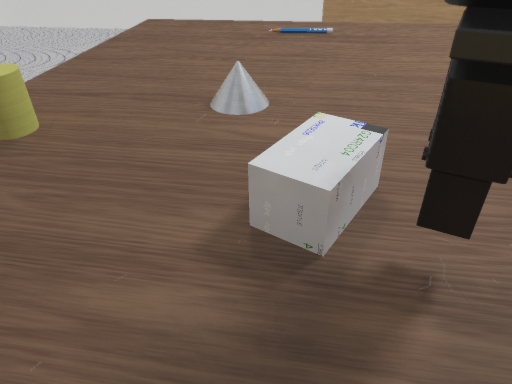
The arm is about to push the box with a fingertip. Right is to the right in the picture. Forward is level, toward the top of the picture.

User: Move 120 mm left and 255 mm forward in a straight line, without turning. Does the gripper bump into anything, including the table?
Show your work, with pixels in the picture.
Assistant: Path of the gripper's tip: (444, 219) to (209, 53)
Height above the table: 23 mm to 23 mm
After 34 mm, a finger hits the box at (375, 143).
Answer: Yes.
